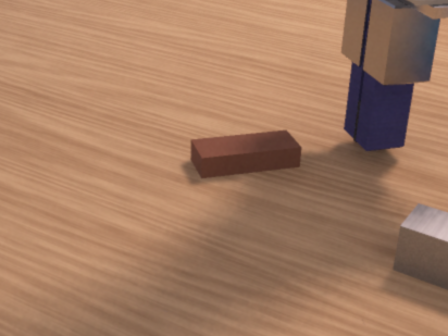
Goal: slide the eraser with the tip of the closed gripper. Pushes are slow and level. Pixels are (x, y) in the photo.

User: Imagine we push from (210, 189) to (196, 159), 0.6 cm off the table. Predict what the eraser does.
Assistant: It slides, and turns clockwise by about 40° (seen from above).
